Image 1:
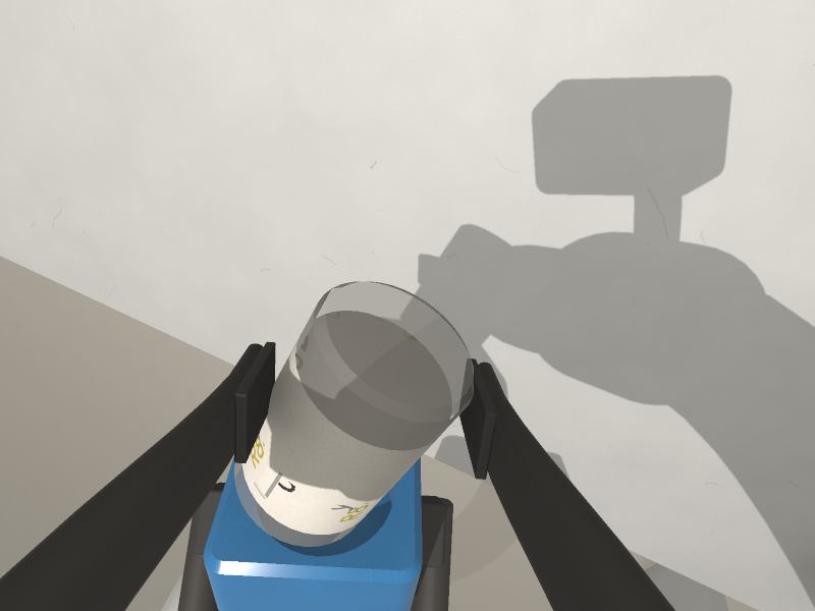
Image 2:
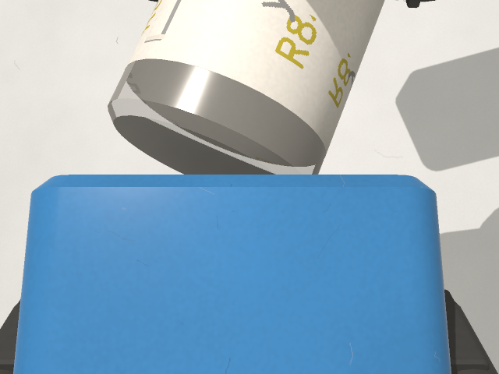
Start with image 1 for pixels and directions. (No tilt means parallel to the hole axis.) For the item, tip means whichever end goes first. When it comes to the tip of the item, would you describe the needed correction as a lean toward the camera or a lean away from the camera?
Toward
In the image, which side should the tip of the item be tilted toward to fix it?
Right
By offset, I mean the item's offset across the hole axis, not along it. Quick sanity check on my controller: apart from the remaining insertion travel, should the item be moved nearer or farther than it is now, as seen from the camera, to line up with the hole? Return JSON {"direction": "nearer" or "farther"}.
{"direction": "farther"}
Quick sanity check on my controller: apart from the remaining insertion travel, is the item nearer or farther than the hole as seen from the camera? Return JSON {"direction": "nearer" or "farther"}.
{"direction": "nearer"}
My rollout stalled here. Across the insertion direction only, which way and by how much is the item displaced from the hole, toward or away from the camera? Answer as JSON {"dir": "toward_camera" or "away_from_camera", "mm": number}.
{"dir": "toward_camera", "mm": 1.2}
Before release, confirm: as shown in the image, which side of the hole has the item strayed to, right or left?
Left
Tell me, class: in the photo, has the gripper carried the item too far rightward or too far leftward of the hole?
It has carried it too far leftward.
